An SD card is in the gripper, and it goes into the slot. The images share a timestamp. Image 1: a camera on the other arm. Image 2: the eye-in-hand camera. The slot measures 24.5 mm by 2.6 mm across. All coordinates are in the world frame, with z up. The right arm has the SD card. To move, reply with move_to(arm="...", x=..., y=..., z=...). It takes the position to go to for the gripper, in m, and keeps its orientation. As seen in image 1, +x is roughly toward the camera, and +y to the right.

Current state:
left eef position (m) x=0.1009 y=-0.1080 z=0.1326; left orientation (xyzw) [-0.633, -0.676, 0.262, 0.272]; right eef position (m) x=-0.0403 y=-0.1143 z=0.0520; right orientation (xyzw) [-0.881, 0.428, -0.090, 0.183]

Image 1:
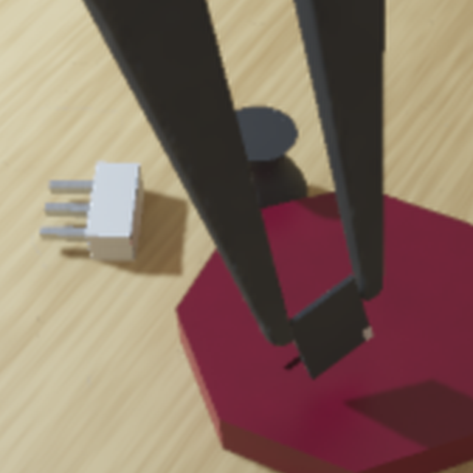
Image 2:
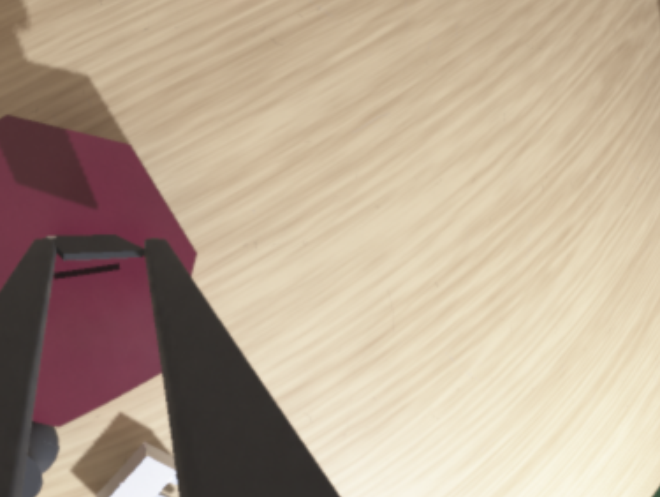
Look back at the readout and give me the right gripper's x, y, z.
x=-0.0403 y=-0.1143 z=0.0520

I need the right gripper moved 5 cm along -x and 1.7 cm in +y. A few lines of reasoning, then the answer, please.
Now at x=-0.0403 y=-0.1143 z=0.0520
Move by x=-0.0500 y=0.0170 z=0.0000
x: -0.0403 - 0.0500 = -0.0903
y: -0.1143 + 0.0170 = -0.0973
z: 0.0520 + 0.0000 = 0.0520
Answer: move_to(arm="right", x=-0.0903, y=-0.0973, z=0.0520)

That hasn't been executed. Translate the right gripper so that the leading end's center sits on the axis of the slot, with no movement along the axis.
move_to(arm="right", x=-0.0497, y=-0.1238, z=0.0520)
